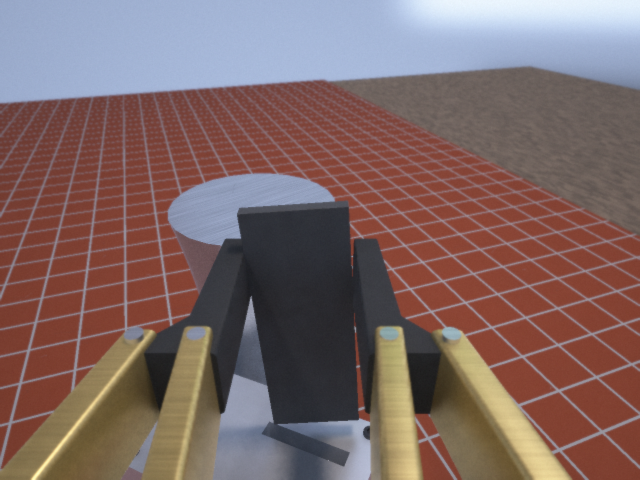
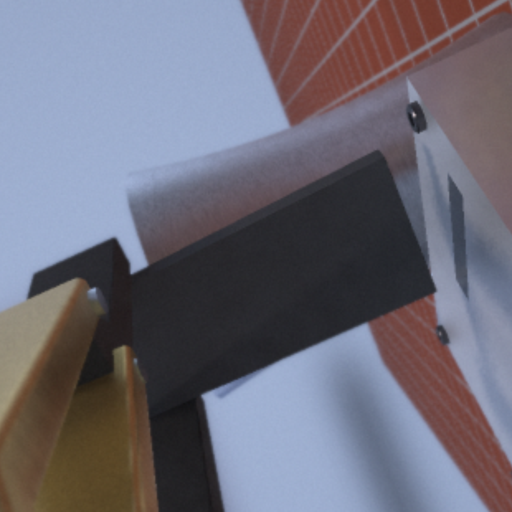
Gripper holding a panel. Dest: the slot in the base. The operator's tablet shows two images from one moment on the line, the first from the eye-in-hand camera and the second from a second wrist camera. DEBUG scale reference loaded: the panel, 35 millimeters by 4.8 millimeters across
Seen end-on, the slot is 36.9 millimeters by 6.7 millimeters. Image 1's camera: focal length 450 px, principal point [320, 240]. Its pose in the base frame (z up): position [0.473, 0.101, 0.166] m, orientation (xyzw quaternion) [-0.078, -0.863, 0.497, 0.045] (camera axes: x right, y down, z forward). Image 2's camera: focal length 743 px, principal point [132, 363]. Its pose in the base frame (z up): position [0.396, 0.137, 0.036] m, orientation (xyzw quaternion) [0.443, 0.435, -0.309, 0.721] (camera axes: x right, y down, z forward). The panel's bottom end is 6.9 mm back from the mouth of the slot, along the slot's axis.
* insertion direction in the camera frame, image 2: [0.90, -0.37, -0.23]
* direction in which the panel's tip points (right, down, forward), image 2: [0.87, -0.40, -0.29]
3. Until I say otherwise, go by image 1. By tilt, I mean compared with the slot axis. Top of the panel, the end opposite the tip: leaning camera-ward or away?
Away
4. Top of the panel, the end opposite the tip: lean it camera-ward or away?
Camera-ward
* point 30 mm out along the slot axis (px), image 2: [318, 299]
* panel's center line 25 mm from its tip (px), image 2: [299, 275]
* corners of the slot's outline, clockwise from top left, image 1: [269, 421], [350, 452], [344, 466], [261, 433]
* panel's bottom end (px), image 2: [409, 223]
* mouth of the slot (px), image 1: [304, 443]
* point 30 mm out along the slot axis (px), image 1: [303, 392]
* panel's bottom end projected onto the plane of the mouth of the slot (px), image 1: [316, 428]
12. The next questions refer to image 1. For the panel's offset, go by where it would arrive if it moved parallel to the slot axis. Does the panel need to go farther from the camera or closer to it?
Closer to the camera, by 6.7 mm.
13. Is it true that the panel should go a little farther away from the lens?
No
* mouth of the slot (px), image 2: [458, 242]
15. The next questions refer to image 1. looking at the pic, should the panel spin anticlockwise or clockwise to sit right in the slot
clockwise
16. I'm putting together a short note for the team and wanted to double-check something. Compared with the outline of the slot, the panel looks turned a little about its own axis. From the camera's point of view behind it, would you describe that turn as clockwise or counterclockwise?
Counterclockwise
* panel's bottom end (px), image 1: [316, 417]
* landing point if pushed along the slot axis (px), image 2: [441, 209]
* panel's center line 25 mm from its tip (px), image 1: [311, 373]
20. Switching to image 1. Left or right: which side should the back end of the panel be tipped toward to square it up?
Right
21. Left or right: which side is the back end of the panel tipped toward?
Left
